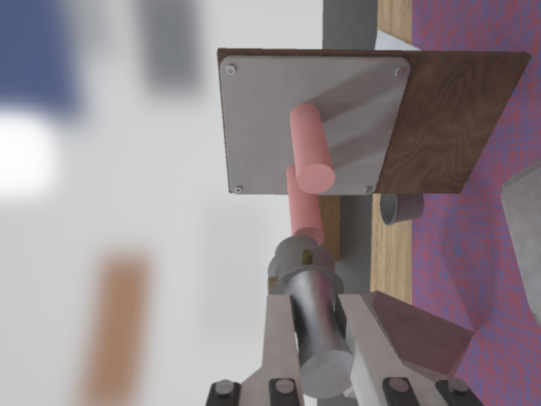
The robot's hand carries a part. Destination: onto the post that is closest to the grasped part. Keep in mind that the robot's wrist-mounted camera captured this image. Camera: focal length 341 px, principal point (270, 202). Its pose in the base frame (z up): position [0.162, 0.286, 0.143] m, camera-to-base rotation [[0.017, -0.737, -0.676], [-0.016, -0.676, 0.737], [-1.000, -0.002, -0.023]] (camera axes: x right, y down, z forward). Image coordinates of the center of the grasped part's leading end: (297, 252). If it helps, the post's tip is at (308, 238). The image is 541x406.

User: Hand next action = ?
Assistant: Swing the part's tail end 6° left and 9° away from the camera, pivoting on its leading end. Shift the part 6 mm right and 1 mm away from the camera. Then slide it straight on.

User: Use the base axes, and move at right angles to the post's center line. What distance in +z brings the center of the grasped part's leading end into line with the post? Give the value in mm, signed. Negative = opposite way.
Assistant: -6

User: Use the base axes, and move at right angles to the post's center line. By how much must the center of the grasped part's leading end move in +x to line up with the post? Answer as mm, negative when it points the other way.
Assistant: 0

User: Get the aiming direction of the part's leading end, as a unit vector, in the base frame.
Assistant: [-0.18, 0.98, 0.08]

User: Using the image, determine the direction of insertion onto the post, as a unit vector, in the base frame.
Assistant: [0.00, 1.00, 0.00]
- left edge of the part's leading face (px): (274, 256)
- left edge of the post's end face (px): (291, 239)
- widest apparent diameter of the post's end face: 32 px
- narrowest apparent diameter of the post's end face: 21 px
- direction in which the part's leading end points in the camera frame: [-0.10, -0.53, 0.84]
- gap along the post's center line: 10 mm
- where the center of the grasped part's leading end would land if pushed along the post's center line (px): (295, 237)
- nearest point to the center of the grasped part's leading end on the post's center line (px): (309, 253)
